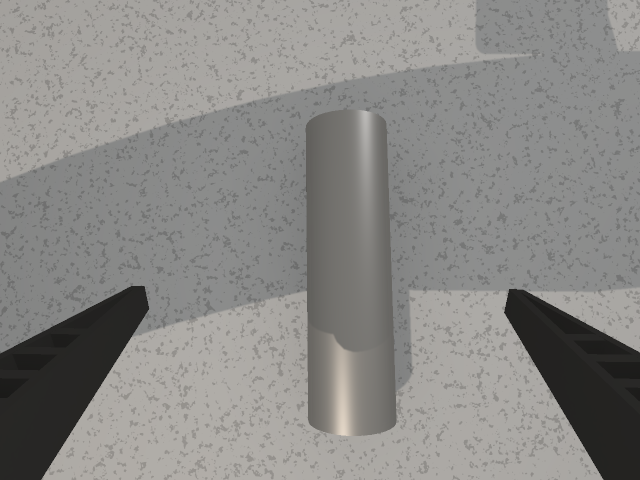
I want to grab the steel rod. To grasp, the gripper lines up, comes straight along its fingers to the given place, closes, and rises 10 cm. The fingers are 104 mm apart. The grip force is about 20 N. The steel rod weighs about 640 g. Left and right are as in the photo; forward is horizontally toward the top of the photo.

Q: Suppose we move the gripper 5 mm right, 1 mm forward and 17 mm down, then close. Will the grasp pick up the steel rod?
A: No.

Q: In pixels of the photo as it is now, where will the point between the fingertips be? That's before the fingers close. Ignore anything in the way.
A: (339, 293)

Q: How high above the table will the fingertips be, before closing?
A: 31 mm

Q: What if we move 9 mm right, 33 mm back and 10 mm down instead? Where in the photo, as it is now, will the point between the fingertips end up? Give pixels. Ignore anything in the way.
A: (355, 408)
